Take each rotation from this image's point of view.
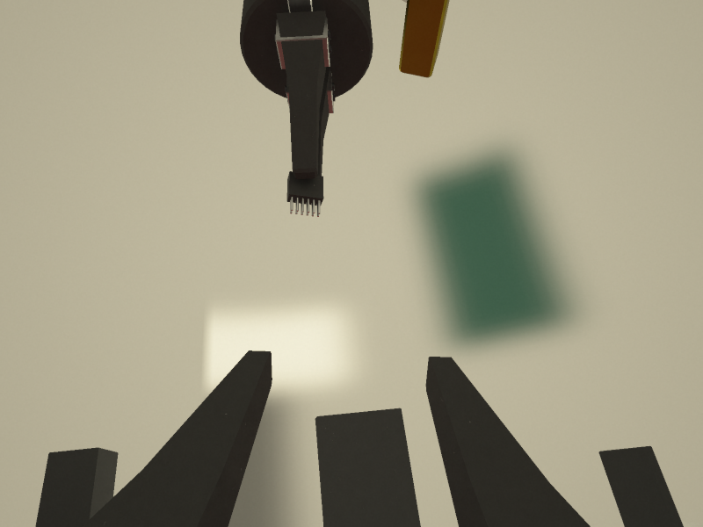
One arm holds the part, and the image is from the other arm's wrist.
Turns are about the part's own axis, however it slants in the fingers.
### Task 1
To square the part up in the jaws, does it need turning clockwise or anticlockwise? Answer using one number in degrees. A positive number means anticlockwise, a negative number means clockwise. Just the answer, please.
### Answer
18
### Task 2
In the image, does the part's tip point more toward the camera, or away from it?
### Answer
toward
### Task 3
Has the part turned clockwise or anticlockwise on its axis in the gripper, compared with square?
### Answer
clockwise
